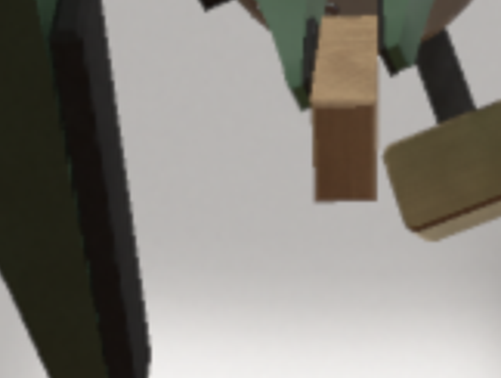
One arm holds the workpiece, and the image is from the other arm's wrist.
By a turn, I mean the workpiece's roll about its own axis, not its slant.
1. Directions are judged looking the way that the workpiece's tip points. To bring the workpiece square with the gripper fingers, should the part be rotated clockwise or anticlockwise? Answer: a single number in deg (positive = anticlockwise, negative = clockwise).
-23
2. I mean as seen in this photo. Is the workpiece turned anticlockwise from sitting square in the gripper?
no
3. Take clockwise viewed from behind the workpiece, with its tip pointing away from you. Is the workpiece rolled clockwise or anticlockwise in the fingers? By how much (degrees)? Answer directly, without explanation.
23 degrees anticlockwise
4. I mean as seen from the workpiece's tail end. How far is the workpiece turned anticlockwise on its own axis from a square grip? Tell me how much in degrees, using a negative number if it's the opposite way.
+23
